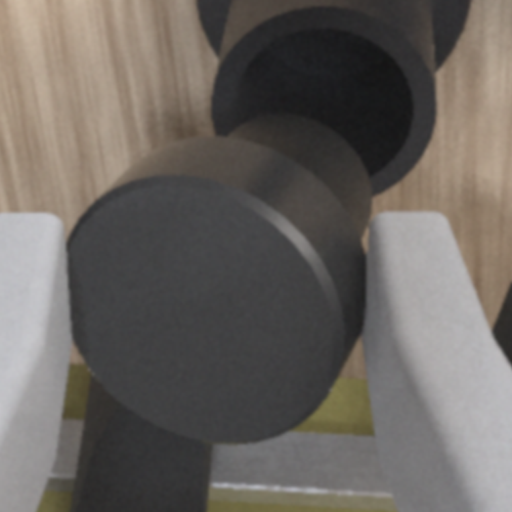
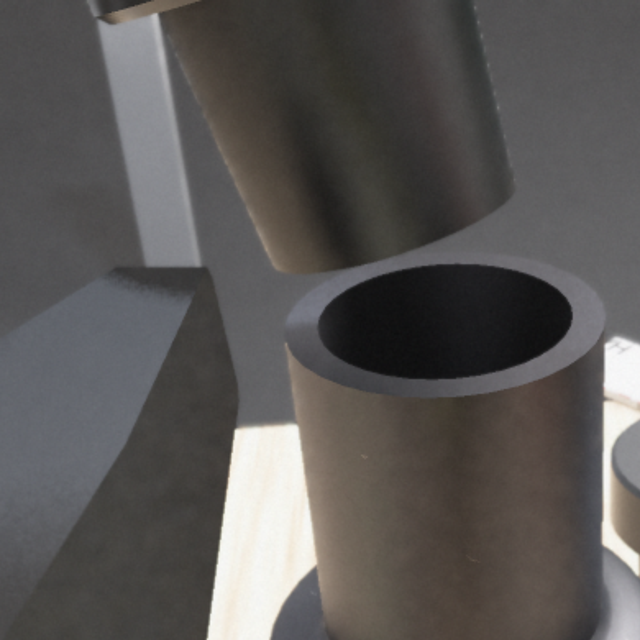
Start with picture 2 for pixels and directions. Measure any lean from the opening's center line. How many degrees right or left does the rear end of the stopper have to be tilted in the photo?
14.0° right.

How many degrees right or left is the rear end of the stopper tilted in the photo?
14.0° left.

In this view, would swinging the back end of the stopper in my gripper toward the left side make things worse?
Yes

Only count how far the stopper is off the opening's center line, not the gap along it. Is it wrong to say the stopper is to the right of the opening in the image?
Yes

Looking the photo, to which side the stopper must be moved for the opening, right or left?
Right

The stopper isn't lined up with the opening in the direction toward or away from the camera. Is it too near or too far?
Too near

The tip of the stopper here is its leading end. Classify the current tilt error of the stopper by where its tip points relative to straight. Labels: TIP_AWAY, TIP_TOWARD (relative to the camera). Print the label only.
TIP_TOWARD

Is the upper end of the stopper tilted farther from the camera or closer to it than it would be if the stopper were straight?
farther

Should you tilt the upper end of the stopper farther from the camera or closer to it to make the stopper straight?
closer
